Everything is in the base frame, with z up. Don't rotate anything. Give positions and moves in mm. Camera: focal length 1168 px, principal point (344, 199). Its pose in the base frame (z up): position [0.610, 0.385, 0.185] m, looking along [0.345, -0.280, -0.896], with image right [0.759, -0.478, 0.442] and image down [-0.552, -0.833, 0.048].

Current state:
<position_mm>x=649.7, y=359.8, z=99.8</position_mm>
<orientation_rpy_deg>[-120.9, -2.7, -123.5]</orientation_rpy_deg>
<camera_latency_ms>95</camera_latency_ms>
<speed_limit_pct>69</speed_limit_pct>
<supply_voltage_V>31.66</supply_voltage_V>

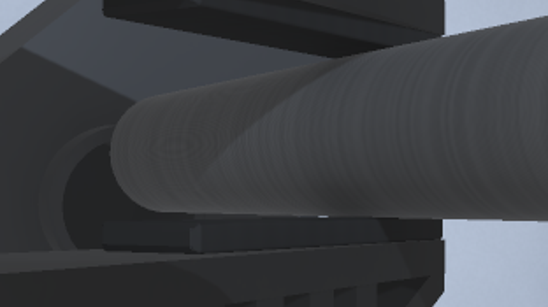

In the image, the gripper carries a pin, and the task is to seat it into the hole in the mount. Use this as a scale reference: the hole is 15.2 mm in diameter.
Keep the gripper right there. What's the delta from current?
x=0.0, y=0.0, z=0.0
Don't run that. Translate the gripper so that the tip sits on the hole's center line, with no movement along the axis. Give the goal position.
x=644.0, y=356.6, z=99.8
